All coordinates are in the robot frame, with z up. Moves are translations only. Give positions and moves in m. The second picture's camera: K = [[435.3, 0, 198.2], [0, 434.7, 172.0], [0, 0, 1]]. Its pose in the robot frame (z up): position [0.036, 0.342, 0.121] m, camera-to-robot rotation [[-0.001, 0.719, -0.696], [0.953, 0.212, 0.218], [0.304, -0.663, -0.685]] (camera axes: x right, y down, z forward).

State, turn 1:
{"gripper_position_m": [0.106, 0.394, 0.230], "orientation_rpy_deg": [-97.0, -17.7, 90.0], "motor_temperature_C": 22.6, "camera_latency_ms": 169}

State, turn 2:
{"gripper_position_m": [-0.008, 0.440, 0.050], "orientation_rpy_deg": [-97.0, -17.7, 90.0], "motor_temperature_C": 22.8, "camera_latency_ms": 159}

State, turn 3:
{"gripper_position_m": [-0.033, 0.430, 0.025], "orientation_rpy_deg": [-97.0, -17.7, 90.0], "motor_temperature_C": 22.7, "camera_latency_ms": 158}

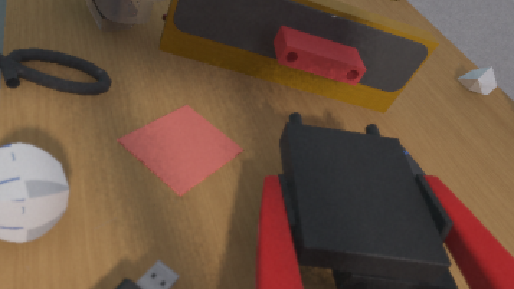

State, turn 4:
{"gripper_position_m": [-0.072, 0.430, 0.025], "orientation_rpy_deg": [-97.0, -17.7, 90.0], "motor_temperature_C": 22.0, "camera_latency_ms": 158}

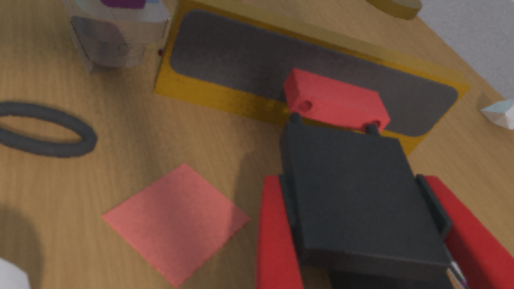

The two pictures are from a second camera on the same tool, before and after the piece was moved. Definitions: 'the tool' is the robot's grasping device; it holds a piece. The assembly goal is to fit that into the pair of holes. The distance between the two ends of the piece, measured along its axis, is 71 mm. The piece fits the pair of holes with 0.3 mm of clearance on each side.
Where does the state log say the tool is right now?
[-0.072, 0.430, 0.025]
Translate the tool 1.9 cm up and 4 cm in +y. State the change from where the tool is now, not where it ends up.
[0.000, 0.040, 0.019]
